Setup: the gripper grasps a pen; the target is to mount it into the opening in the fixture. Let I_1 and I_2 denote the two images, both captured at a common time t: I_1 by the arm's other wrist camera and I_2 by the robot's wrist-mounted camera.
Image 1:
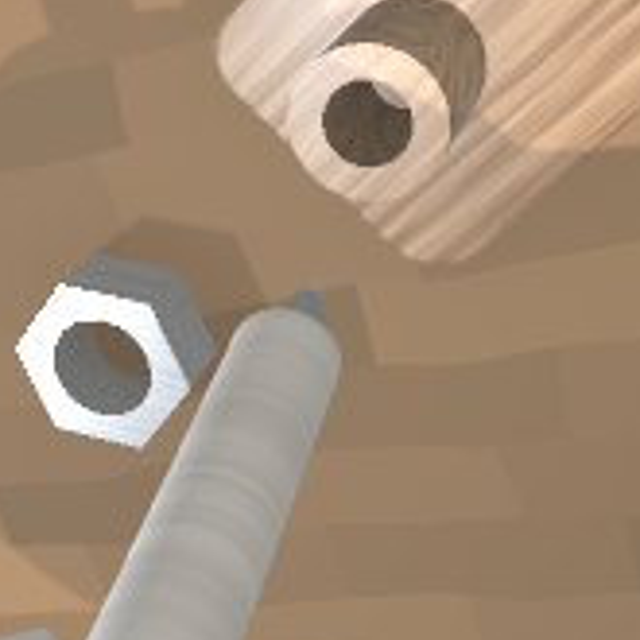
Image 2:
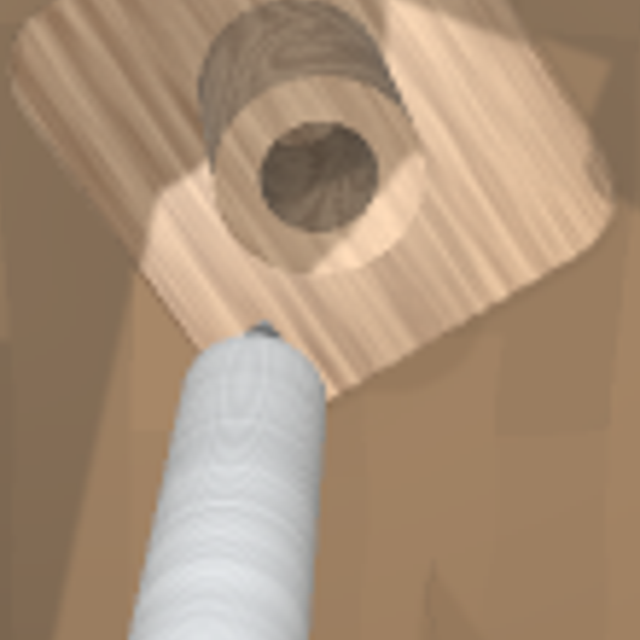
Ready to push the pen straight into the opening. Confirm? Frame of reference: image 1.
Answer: Not yet. Swing the pen's back end 3° to the left and 8° toward the top of the picture, pivoting on its leading end. Shift the pen 2.8 mm to the left and 7.2 mm toward the top of the picture. Then slide it straight in.
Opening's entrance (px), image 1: (367, 123)
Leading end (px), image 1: (315, 286)
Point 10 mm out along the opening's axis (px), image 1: (347, 149)
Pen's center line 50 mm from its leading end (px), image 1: (174, 621)
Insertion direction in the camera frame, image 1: [0.39, -0.40, 0.83]
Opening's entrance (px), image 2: (319, 177)
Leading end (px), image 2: (265, 326)
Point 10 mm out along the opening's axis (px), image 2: (330, 216)
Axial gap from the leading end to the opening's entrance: 32.4 mm
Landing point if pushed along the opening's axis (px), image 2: (237, 182)
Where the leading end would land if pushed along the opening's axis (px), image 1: (385, 182)

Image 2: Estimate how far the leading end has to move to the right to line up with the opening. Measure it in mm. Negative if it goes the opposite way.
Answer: 7.6

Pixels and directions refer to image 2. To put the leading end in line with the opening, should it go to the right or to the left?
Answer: Right
